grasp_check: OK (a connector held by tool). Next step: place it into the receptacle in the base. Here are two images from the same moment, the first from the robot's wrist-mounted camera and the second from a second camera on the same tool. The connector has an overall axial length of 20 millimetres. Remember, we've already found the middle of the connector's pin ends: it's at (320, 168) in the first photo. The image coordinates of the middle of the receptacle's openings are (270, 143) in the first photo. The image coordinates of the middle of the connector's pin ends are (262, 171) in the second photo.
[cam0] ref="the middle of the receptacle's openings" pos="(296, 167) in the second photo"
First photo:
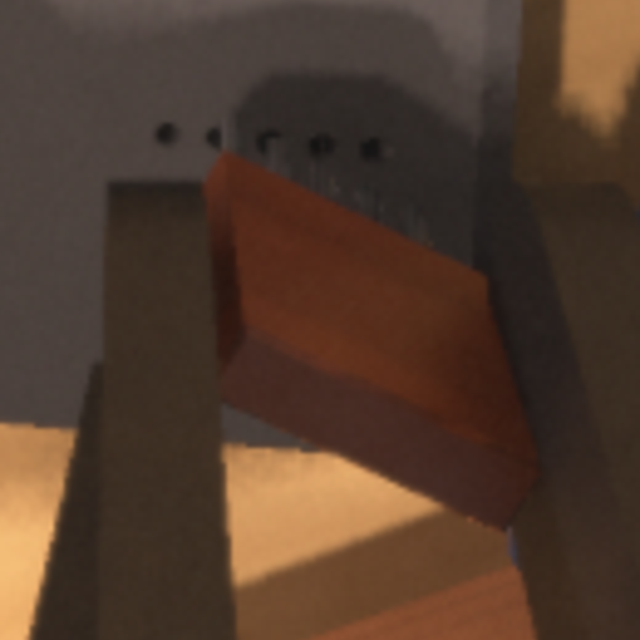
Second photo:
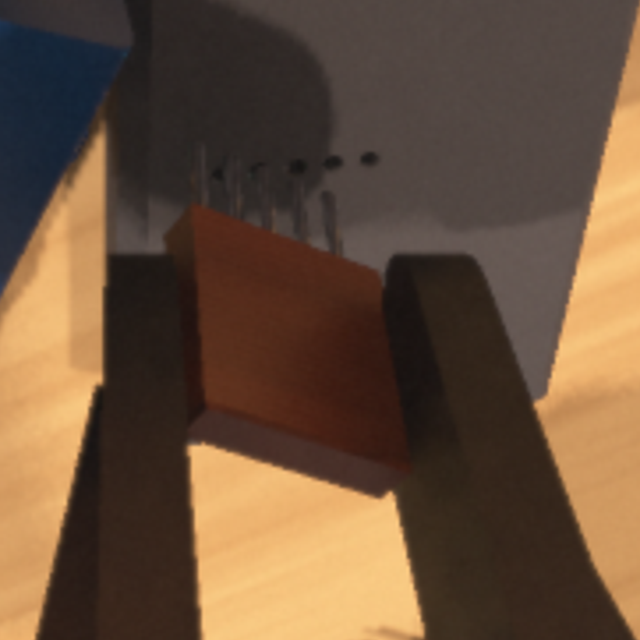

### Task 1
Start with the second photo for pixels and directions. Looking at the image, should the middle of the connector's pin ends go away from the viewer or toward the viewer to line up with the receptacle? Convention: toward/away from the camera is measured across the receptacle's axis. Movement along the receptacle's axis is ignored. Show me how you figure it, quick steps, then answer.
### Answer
The second photo: tip at (262, 171), receptacle at (296, 167)
The first photo: tip at (320, 168), receptacle at (270, 143)
Let g be the gap along the axis, d the offset away from the second photo's camera, and s the offset to the right in the second photo
s ≈ -2.2 mm
In the second photo it looks -0.5 mm out along the axis: 0.74 g + 0.68 d + 0.01 s = -0.5
In the first photo it looks 0.9 mm out along the axis: 0.53 g - 0.79 d + 0.3 s = 0.9
Solving: g = 0.7 mm, d = -1.5 mm
So: away

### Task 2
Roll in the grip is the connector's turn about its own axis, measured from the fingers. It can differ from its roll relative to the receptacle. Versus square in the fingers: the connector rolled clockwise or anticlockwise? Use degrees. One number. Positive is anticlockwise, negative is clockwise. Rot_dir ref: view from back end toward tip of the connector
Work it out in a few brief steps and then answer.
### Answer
Across its tip, its midline runs from (190, 143) to (333, 197)
Square in the fingers, that would run from (178, 171) to (346, 171)
So it's rolled about 28° clockwise
So: -28

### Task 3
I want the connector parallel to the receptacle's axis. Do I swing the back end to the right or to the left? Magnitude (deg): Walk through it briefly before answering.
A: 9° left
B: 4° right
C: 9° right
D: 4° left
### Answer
Tip at (262, 171)
20 mm back along its center line: (296, 451)
If it were straight, that would be at (347, 435)
The difference has a component of 54.0 px to the left
At about 18.23 px/mm, that's 54.0 / 18.23 = 3.0 mm
Its back end leans asin(3.0 / 20) = 9° that way, so its tip points to the right
So: C

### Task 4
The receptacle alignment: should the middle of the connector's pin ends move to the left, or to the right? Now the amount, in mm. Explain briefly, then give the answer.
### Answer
Tip at (262, 171), receptacle at (296, 167)
Gap along the axis ≈ 0.7 mm
Pushed straight in, it lands at (260, 163)
Its miss has a component of 32.6 px to the left
Scale that way ≈ 14.95 px/mm
Offset = 32.6 / 14.95 = 2.2 mm
So: right, 2.2 mm

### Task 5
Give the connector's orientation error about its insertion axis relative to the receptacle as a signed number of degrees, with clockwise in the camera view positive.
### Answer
28°

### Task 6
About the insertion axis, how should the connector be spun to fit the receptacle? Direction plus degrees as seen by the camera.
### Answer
CCW 28°
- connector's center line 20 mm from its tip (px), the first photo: (375, 430)
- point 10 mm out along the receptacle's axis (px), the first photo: (258, 267)
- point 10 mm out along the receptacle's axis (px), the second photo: (337, 285)
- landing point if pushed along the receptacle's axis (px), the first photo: (321, 160)
